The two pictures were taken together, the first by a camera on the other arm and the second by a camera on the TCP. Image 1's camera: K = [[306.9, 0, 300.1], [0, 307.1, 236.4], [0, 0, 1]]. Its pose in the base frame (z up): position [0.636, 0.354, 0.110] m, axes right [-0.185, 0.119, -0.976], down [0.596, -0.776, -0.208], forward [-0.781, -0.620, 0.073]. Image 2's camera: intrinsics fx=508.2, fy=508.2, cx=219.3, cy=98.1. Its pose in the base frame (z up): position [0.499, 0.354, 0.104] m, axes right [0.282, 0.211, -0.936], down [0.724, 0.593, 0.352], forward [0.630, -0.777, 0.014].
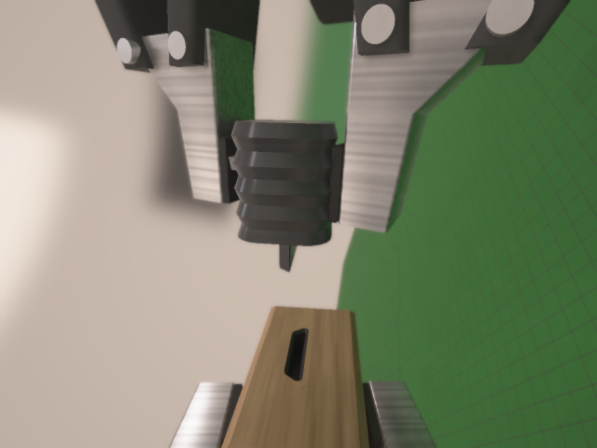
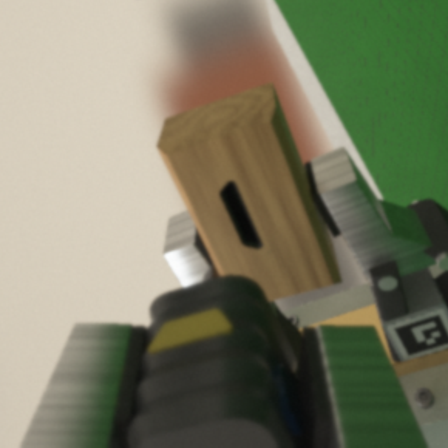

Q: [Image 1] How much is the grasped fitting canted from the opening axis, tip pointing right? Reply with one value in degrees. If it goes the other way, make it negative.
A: -1.0
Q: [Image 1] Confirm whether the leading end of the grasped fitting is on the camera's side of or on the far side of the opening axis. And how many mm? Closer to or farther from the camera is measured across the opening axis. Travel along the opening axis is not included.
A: Far side, 2.4 mm
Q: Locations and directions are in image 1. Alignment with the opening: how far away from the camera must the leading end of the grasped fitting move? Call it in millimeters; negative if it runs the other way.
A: -2.4
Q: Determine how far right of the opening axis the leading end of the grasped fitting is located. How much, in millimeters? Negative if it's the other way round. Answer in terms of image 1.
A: -1.7
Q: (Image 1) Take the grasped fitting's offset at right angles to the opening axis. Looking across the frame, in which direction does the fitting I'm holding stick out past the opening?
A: To the left.
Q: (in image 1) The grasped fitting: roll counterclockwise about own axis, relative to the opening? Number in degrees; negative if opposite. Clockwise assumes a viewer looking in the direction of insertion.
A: 0.1
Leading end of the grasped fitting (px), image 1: (289, 255)
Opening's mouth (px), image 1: (297, 351)
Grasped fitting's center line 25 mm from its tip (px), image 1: (290, 145)
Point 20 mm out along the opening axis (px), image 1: (296, 282)
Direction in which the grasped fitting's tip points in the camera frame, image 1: [-0.02, 0.93, 0.37]
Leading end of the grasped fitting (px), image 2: (224, 300)
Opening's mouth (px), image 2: (240, 217)
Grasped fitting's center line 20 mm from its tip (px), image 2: (224, 409)
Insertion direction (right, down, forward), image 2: [0.05, -0.40, 0.91]
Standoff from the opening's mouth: 26.0 mm
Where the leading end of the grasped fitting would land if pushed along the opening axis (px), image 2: (228, 212)
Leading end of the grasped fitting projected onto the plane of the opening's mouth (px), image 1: (290, 345)
